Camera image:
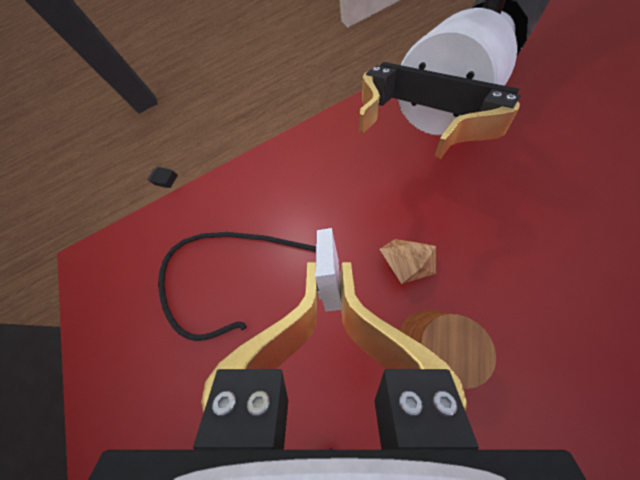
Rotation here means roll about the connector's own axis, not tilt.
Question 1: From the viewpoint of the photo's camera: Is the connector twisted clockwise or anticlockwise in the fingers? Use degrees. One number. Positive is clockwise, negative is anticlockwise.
-11
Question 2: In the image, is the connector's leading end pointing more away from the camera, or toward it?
away
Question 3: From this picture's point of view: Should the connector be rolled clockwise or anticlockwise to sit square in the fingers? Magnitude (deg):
clockwise, 11°
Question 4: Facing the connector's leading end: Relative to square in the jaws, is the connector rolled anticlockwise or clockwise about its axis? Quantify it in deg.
clockwise, 11°
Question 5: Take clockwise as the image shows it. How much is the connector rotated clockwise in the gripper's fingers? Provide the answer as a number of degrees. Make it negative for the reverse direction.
-11
